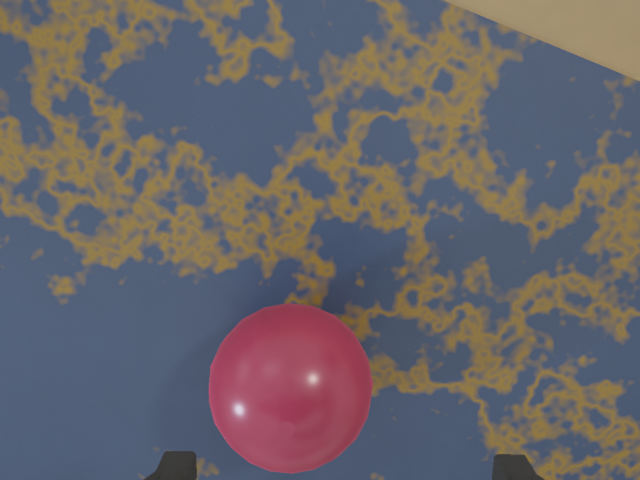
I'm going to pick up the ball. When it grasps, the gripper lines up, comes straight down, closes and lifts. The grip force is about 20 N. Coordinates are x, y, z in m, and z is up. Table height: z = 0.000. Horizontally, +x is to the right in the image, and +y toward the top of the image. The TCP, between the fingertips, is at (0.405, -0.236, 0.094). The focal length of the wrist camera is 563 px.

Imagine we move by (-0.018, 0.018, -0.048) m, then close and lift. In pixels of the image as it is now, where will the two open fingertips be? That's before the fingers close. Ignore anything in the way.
(174, 346) and (410, 348)

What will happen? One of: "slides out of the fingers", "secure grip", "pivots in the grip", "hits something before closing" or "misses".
slides out of the fingers
